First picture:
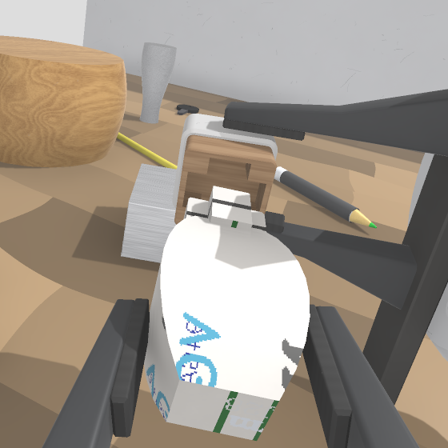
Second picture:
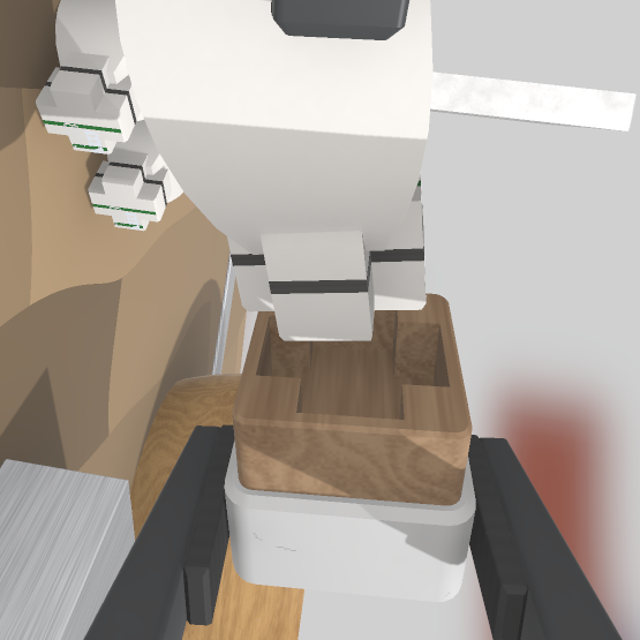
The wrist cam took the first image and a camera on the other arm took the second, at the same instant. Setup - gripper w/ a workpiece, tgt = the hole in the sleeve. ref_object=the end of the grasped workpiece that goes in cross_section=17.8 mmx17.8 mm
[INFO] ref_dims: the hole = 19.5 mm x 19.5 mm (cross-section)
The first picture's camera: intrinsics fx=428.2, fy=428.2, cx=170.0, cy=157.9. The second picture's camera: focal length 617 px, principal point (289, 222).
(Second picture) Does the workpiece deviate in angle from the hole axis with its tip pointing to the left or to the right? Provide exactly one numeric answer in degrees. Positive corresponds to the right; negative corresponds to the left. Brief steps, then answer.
Tip at (336, 287)
20 mm back along its center line: (312, 98)
If it were straight, that would be at (339, 96)
The difference has a component of 27.2 px to the left
At about 11.49 px/mm, that's 27.2 / 11.49 = 2.4 mm
Its back end leans asin(2.4 / 20) = 7° that way, so its tip points to the right
=> 7
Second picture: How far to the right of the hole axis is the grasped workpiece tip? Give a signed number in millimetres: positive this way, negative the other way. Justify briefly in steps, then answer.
Tip at (336, 287), hole at (352, 348)
Gap along the axis ≈ 7.8 mm
Pushed straight in, it lands at (335, 346)
Its miss has a component of 16.5 px to the left
Scale that way ≈ 9.28 px/mm
Offset = 16.5 / 9.28 = 1.8 mm
=> -1.8
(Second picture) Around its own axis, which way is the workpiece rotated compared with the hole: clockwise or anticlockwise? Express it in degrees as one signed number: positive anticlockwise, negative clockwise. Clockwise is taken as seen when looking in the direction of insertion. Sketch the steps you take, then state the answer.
Across its tip, its midline runs from (257, 288) to (421, 285)
Matched to the hole, that would run from (256, 291) to (420, 282)
So it's rolled about 4° clockwise
=> -4
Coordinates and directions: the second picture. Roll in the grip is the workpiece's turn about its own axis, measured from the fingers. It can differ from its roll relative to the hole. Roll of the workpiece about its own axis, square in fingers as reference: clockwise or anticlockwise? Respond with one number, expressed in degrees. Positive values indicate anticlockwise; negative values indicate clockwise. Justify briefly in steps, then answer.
Across its tip, its midline runs from (257, 288) to (421, 285)
Square in the fingers, that would run from (255, 298) to (418, 275)
So it's rolled about 12° clockwise
=> -12
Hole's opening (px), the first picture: (223, 195)
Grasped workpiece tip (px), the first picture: (222, 217)
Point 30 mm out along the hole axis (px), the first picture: (225, 272)
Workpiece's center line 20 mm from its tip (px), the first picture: (221, 281)
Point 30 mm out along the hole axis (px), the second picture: (360, 71)
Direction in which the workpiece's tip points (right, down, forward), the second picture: [0.14, 0.87, 0.46]
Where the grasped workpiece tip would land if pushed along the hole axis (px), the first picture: (221, 201)
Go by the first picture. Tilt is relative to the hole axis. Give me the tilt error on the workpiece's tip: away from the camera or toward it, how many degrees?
Toward the camera, 7°
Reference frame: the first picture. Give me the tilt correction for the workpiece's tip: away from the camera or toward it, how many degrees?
Away from the camera, 7°
